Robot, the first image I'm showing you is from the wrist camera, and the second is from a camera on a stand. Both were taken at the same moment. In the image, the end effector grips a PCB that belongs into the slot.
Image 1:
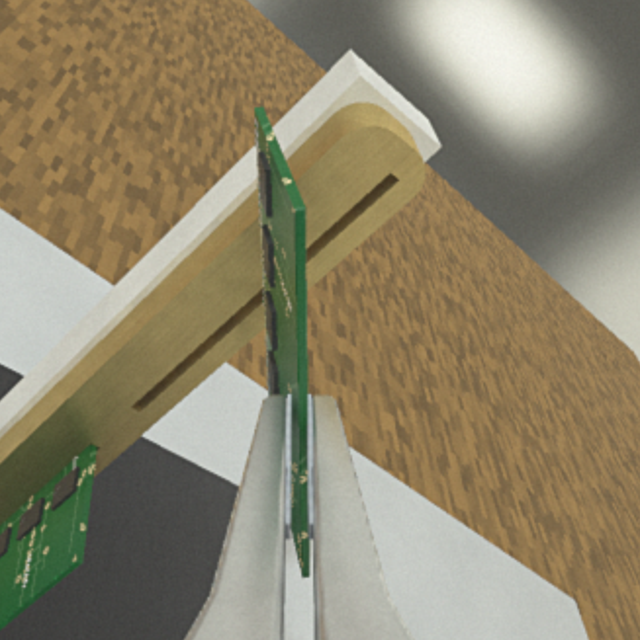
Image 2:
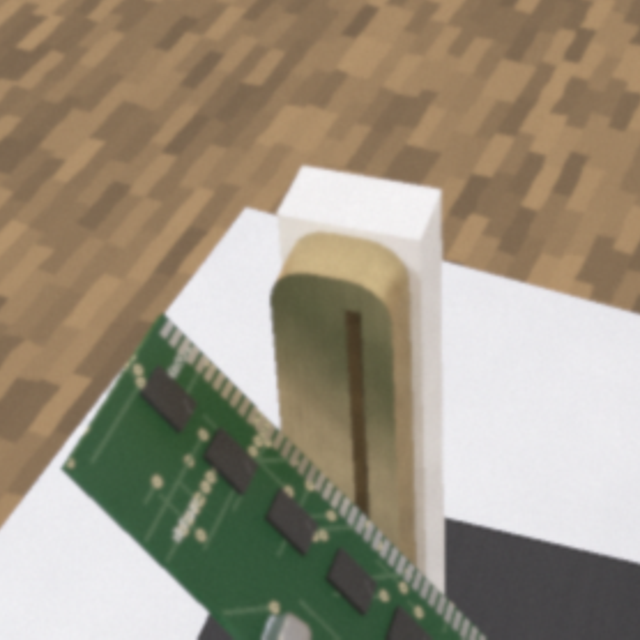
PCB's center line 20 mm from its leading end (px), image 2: (289, 574)
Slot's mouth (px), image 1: (254, 303)
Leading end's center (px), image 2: (328, 482)
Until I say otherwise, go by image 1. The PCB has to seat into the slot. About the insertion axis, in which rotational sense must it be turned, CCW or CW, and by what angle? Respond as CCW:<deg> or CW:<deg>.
CW:44
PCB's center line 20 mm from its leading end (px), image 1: (285, 360)
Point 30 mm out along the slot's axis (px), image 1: (263, 412)
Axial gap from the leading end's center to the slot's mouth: 6 mm
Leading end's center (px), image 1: (267, 294)
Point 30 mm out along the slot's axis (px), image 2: (301, 637)
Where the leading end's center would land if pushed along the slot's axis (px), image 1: (264, 274)
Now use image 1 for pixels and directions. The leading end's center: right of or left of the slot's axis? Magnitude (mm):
3 mm right
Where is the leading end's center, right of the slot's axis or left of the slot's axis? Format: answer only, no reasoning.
Right
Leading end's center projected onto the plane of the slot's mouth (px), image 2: (340, 453)
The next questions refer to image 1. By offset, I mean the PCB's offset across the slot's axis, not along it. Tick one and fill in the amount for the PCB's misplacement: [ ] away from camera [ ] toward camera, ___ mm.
Toward camera, 7 mm
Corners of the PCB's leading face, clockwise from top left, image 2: (165, 323), (171, 319), (484, 634), (477, 638)
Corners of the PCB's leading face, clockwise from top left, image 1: (254, 116), (263, 115), (276, 432), (269, 433)
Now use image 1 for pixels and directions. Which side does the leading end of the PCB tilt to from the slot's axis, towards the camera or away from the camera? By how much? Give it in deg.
3° away
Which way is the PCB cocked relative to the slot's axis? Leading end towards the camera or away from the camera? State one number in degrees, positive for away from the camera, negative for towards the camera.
3
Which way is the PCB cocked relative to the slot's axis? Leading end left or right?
Left
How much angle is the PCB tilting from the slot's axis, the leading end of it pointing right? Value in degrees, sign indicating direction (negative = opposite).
-6
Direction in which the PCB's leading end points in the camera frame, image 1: [-0.20, -0.51, 0.84]
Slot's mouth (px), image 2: (361, 486)
